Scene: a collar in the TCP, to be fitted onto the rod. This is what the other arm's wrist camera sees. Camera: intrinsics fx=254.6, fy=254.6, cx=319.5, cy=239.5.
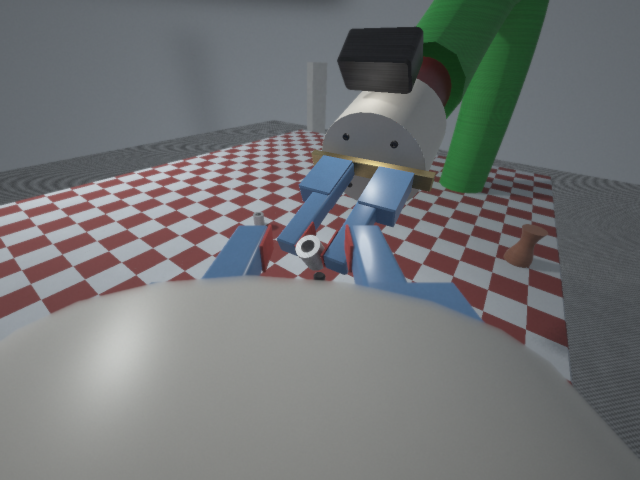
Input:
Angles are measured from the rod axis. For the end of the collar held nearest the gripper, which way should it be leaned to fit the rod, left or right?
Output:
right

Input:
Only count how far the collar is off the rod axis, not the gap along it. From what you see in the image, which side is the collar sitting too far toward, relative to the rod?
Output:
The left

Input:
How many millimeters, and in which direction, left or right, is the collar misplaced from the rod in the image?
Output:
1.2 mm, left

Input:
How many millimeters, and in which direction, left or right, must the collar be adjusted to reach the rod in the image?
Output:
1.2 mm, right

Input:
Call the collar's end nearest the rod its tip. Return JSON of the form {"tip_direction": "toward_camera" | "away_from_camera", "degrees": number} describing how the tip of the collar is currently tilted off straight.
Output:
{"tip_direction": "away_from_camera", "degrees": 22}

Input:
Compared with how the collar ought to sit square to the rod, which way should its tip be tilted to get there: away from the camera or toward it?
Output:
Toward it
